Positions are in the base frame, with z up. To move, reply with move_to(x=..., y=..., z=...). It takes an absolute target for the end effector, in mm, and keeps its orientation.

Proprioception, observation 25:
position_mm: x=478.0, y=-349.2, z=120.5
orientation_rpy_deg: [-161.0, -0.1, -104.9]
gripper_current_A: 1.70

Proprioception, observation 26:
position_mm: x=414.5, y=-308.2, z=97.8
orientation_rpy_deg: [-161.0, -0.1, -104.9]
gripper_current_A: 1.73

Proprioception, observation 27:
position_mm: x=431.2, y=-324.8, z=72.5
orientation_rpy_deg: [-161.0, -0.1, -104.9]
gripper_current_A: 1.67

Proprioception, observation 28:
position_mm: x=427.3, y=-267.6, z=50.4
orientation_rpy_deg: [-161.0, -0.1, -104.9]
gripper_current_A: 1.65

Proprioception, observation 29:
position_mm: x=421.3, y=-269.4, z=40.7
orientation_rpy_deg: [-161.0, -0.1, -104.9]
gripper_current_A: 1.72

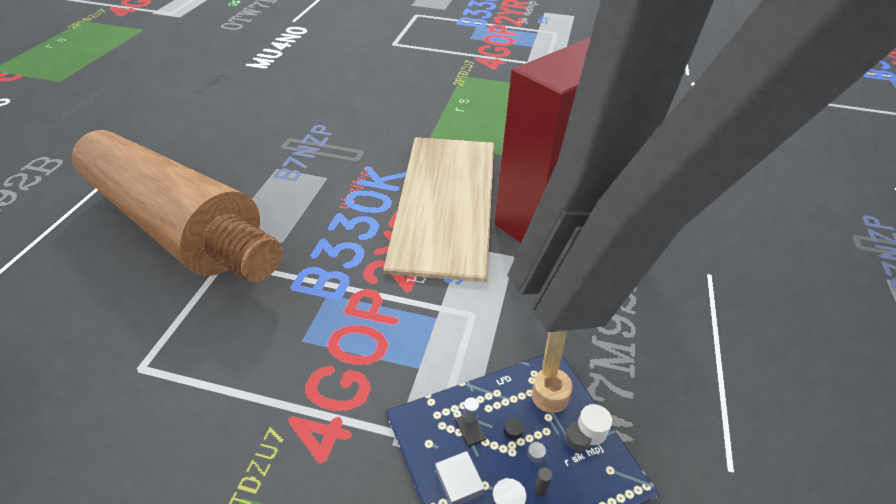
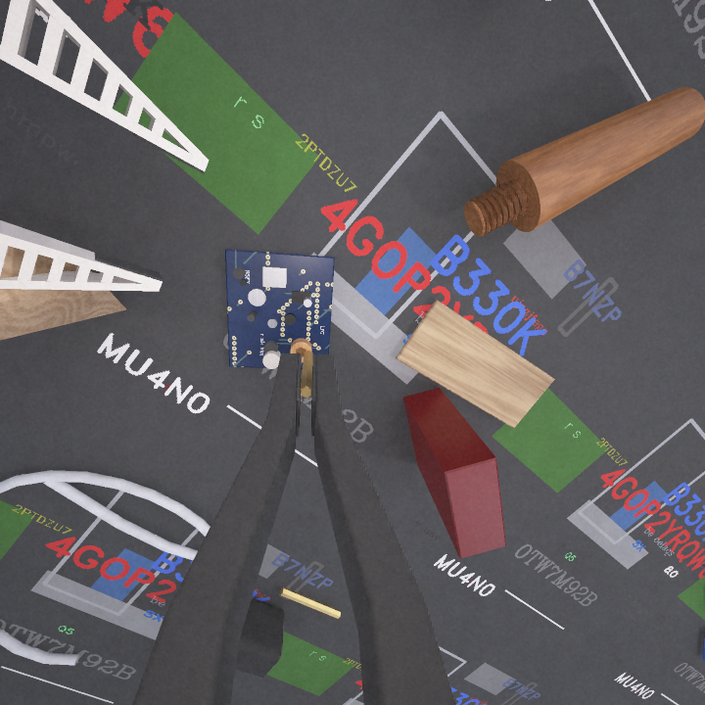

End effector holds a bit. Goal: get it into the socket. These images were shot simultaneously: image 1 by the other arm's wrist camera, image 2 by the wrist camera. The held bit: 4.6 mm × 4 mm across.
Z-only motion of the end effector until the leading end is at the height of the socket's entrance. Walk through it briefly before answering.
Now at x=421.3, y=-269.4, z=40.7
Move by x=0.0, y=0.0, z=-0.2
x: 421.3 + 0.0 = 421.3
y: -269.4 + 0.0 = -269.4
z: 40.7 - 0.2 = 40.5
Final answer: move_to(x=421.3, y=-269.4, z=40.5)
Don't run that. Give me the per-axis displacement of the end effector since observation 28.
x=-6.0, y=-1.8, z=-9.7
